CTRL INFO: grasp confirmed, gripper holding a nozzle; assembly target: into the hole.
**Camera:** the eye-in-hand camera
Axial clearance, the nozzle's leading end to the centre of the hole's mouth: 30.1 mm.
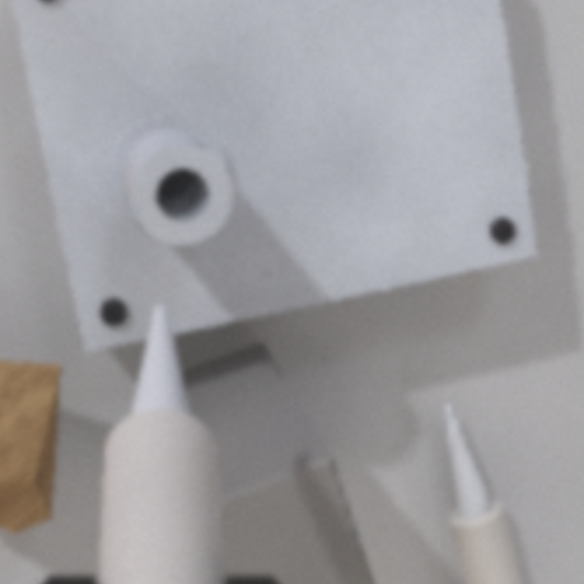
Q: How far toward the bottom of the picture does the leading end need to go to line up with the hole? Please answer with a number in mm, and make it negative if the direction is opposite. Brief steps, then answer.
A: Leading end at (160, 309), hole at (182, 195)
Gap along the axis ≈ 30.1 mm
Pushed straight in, it lands at (143, 255)
Its miss has a component of 60.5 px toward the bottom of the picture
Scale that way ≈ 7.6 px/mm
Offset = 60.5 / 7.6 = 8.0 mm
So: -8.0
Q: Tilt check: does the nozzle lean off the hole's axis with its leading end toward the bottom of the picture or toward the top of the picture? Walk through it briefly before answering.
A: Leading end at (160, 309)
30 mm back along its center line: (160, 510)
If it were straight, that would be at (188, 394)
The difference has a component of 124.0 px toward the bottom of the picture
At about 11.1 px/mm, that's 124.0 / 11.1 = 11.2 mm
Its tail end leans asin(11.2 / 30) = 22° that way, so its leading end points toward the top of the picture
So: up
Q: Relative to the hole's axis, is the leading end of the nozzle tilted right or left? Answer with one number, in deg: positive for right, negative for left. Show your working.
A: Leading end at (160, 309)
30 mm back along its center line: (160, 510)
If it were straight, that would be at (188, 394)
The difference has a component of 25.3 px left
At about 11.85 px/mm, that's 25.3 / 11.85 = 2.1 mm
Its tail end leans asin(2.1 / 30) = 4° that way, so its leading end points right
So: +4
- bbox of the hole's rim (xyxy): [155, 168, 209, 221]
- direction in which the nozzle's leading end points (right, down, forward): [0.00, -0.54, 0.84]
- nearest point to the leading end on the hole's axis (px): (209, 235)
